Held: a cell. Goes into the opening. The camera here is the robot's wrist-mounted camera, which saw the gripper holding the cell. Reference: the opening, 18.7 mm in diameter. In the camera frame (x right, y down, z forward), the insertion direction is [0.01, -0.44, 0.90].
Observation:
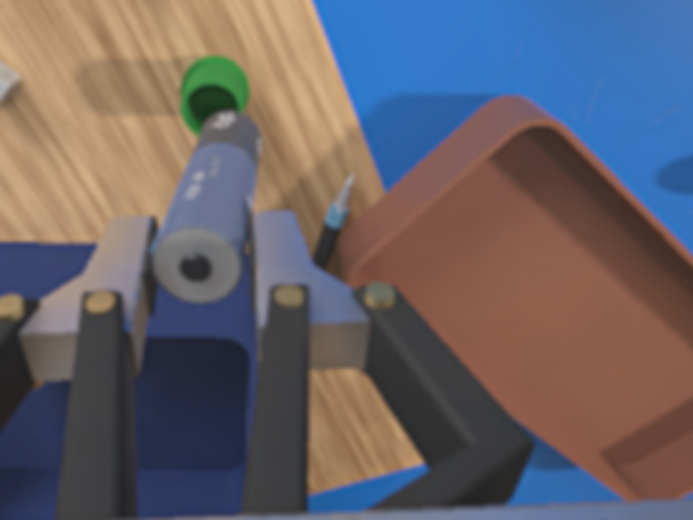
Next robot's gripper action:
Swing the cell's back end 5° right, pivoting on its tip. Move the cell 7.2 mm left and 1.0 mm away from the camera. Then push it straight in.
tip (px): x=231, y=139
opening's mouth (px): x=211, y=110
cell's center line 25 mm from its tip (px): x=221, y=175
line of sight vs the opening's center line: 21°
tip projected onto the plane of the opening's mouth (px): x=233, y=110
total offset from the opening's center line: 7.2 mm
